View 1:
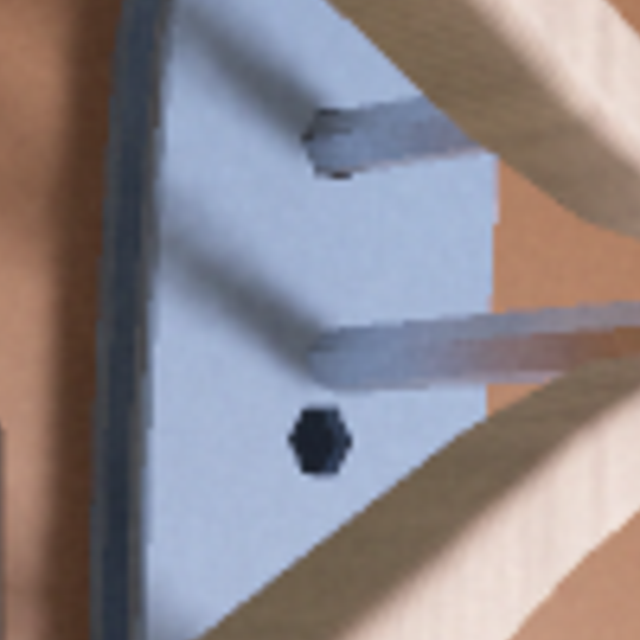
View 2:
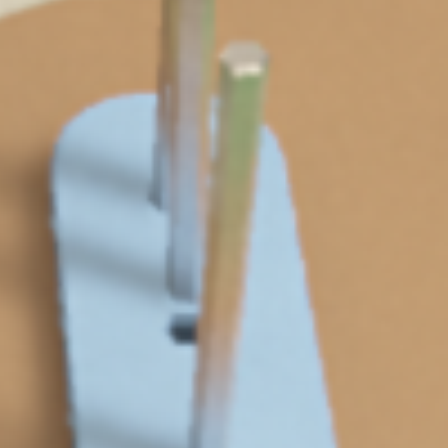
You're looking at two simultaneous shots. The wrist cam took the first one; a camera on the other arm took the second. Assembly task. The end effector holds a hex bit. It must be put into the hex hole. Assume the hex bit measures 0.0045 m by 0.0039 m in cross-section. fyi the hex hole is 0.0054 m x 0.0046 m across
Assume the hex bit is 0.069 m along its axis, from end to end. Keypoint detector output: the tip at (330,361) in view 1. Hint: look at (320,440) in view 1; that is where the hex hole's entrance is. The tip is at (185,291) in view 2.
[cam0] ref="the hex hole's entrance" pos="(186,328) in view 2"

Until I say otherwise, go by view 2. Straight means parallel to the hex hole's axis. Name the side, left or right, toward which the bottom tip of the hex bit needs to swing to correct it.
left
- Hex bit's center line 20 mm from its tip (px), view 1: (502,348)
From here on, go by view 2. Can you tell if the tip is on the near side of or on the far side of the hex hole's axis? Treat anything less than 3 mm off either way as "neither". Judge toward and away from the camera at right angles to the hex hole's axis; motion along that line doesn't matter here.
Far side
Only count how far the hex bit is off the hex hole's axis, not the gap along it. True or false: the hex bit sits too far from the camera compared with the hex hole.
True
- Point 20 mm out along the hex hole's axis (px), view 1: (499,440)
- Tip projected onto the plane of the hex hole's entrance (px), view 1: (328,361)
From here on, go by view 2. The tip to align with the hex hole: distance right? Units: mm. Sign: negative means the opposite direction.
0
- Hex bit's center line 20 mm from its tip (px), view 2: (188,172)
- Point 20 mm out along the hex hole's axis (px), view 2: (195,211)
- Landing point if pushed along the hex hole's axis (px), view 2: (185,292)
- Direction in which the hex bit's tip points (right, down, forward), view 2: [0.08, 0.70, 0.71]
